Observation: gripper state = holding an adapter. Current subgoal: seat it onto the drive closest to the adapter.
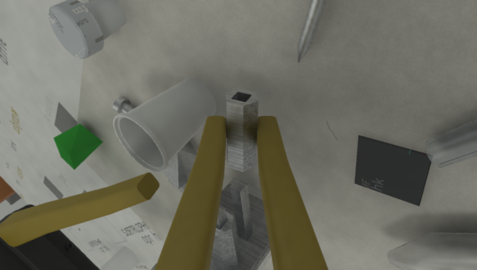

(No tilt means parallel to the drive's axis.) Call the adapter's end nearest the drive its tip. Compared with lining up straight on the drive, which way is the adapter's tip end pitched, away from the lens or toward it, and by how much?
Toward the lens, 5°
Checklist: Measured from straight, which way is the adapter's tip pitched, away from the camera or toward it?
The tip is pitched 5° toward the camera.
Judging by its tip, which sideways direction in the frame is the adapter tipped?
Left
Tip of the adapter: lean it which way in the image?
Right
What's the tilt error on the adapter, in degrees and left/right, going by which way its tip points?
5° left
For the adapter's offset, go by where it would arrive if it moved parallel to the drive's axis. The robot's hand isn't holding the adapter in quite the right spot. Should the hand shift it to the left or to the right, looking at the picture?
It should shift it to the left.
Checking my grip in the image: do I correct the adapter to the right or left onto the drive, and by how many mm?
Left, 2.8 mm
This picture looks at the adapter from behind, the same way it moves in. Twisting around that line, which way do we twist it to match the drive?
Clockwise.
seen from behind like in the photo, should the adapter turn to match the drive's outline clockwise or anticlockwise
clockwise
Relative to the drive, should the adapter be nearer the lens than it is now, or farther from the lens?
Nearer
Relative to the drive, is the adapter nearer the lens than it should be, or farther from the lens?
Farther
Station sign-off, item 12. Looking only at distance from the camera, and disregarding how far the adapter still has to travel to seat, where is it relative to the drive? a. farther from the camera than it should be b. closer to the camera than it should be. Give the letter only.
a
